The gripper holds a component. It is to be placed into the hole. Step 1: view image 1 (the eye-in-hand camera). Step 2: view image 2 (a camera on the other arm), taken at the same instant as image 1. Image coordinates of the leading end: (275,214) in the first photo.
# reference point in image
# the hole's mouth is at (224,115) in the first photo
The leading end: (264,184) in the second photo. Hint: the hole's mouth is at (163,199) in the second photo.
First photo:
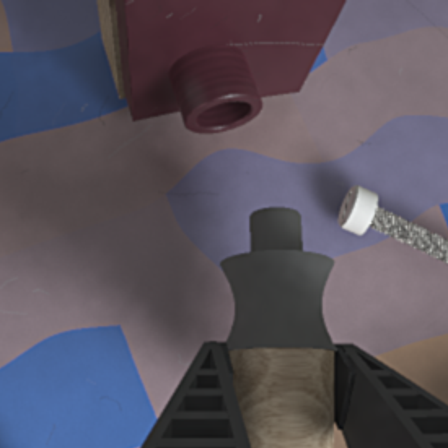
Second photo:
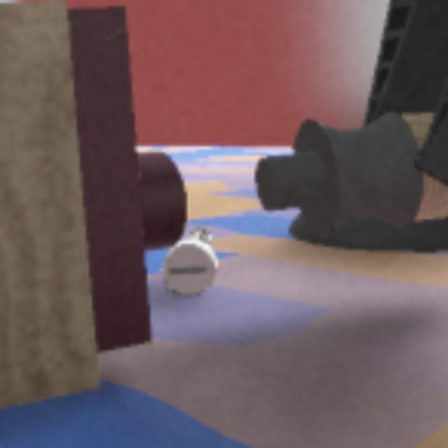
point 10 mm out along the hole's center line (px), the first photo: (234,146)
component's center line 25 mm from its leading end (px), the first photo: (278,306)
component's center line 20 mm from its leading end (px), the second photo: (337,176)
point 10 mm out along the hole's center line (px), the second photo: (201,194)
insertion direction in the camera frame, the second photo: [-0.88, 0.14, -0.46]
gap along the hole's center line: 31.4 mm
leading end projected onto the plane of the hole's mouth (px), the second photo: (153,199)
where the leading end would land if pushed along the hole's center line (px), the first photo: (242,113)

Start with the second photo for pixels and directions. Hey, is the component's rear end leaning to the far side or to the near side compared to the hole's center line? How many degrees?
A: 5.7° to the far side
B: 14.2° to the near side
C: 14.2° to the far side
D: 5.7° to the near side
B

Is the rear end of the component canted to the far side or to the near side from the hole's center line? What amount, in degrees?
14.2° to the near side

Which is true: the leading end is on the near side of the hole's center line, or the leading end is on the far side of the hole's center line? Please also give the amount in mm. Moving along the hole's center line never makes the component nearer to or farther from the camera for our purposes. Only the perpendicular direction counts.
5.3 mm to the far side

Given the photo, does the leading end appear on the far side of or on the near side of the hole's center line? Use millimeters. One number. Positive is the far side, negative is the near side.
5.3

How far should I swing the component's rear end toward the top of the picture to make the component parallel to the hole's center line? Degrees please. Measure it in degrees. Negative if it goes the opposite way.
0.9

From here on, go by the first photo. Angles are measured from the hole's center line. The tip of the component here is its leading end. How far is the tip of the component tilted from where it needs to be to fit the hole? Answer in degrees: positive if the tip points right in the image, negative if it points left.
+13.4°
